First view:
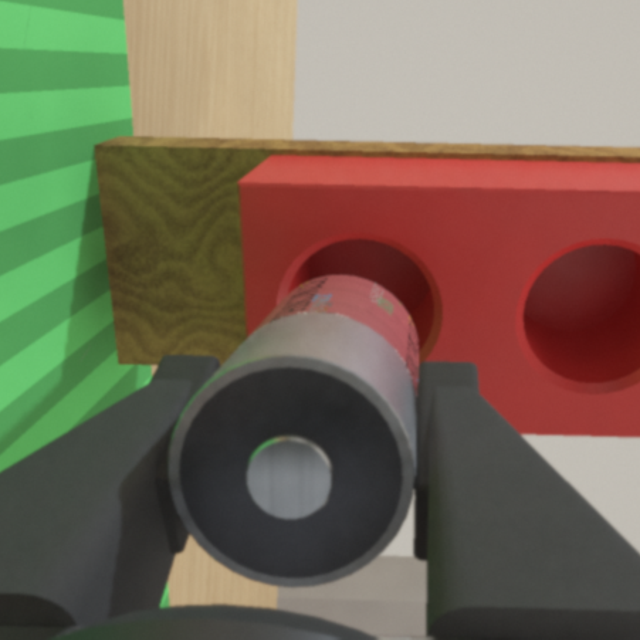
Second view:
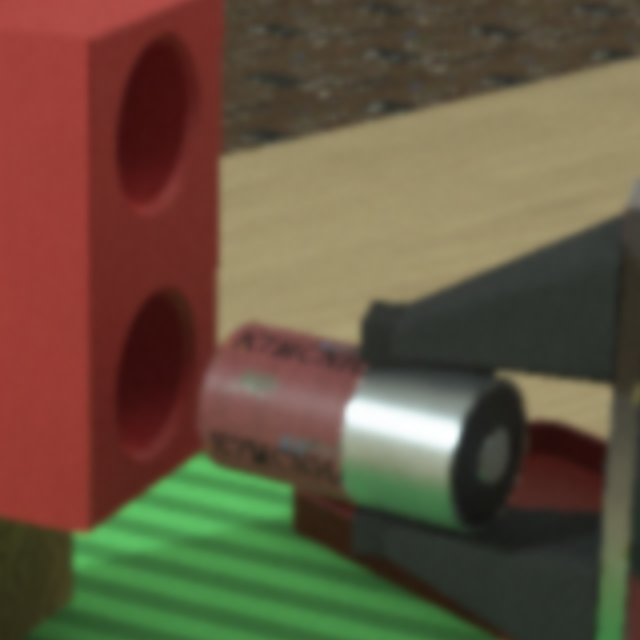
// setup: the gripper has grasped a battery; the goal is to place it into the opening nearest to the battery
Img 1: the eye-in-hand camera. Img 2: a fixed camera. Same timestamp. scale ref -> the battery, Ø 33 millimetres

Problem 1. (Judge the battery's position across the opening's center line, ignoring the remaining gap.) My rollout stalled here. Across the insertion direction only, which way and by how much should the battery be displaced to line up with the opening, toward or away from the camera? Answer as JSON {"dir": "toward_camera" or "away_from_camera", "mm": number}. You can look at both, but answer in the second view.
{"dir": "toward_camera", "mm": 1.7}
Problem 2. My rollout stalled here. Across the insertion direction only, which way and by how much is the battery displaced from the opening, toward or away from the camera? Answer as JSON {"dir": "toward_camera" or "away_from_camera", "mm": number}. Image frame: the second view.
{"dir": "away_from_camera", "mm": 1.7}
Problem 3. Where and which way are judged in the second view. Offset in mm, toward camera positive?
-1.7 mm
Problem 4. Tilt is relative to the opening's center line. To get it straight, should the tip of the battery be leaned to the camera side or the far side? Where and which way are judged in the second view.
Lean it 8° to the camera side.
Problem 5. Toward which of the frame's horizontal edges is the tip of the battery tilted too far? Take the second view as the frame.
Toward the top edge
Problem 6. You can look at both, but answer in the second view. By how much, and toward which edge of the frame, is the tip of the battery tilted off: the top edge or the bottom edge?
3° toward the top edge
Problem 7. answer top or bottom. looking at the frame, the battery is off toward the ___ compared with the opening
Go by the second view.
bottom
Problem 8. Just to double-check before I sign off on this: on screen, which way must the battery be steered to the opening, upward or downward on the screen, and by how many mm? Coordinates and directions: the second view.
Upward, 1.6 mm
